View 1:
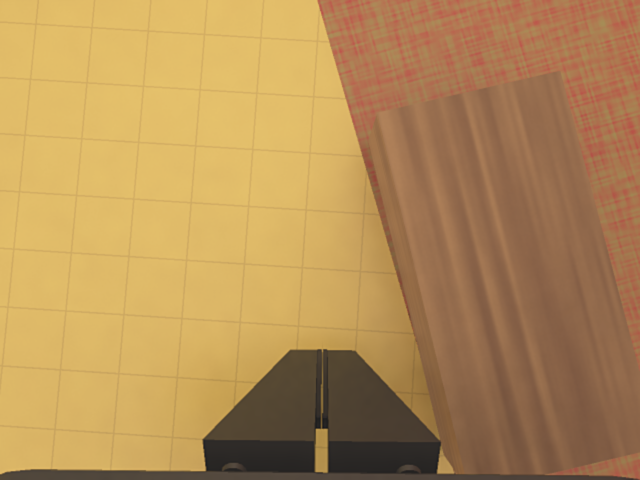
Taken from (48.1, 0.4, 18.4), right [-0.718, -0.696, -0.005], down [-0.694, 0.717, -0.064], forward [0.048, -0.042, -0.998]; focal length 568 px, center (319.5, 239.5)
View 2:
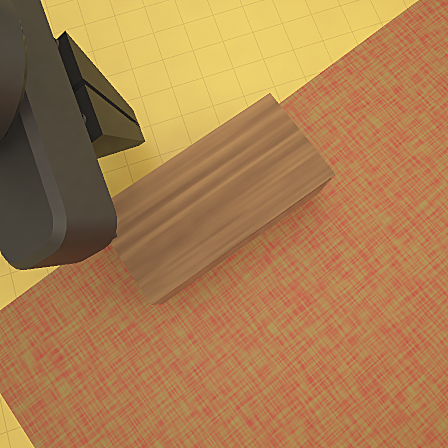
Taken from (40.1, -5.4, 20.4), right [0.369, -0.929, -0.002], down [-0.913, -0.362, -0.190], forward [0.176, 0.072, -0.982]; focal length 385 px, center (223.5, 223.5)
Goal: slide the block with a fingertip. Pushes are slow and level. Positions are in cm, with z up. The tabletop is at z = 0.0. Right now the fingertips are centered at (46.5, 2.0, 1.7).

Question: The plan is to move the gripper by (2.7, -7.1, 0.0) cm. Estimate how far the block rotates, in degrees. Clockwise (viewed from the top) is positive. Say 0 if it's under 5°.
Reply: 23
